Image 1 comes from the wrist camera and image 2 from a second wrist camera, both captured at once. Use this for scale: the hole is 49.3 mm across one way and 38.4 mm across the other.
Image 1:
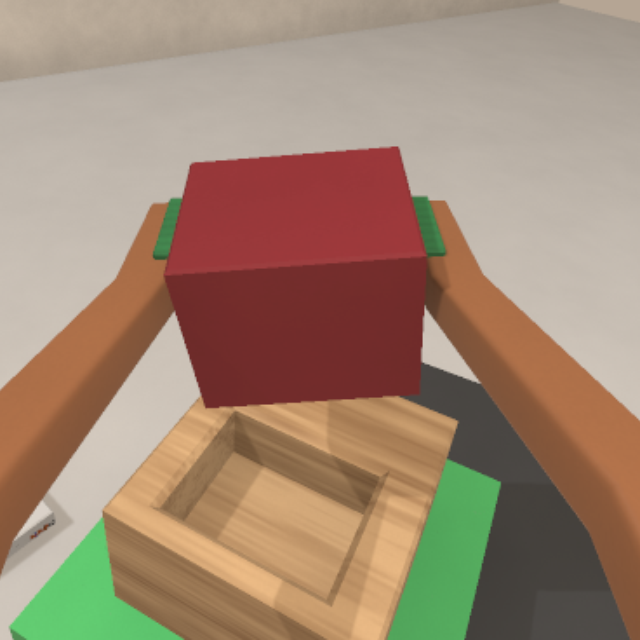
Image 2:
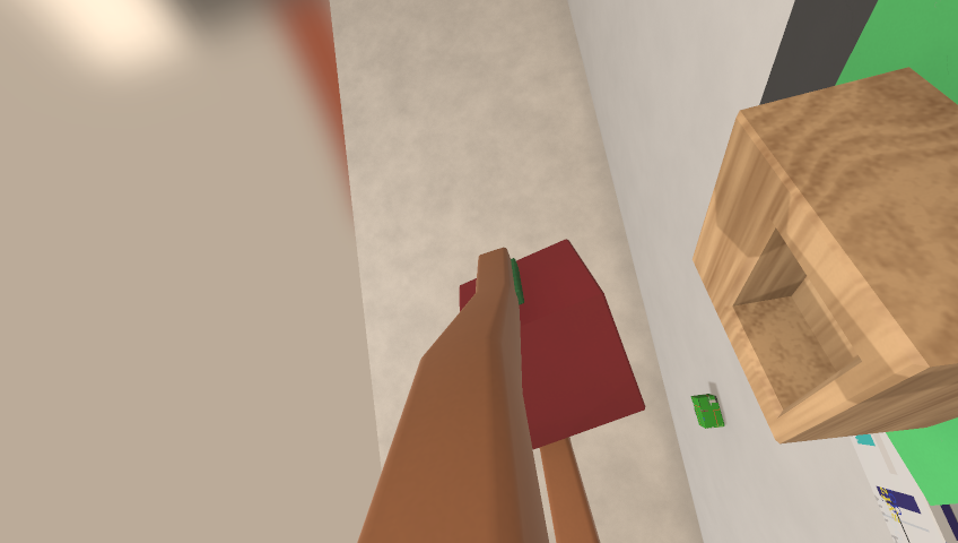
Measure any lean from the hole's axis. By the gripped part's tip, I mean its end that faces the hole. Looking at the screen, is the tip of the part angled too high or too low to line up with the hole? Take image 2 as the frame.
Too high
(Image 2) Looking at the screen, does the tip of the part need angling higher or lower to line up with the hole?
Lower
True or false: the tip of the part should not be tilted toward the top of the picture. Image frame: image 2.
True
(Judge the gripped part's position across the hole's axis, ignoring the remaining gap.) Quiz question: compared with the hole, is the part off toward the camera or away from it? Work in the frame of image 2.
Away from it
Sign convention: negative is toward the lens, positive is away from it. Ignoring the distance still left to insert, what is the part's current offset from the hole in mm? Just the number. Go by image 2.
3.0
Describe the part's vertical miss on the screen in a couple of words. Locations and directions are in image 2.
Too far up
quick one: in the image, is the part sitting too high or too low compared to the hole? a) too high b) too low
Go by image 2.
a
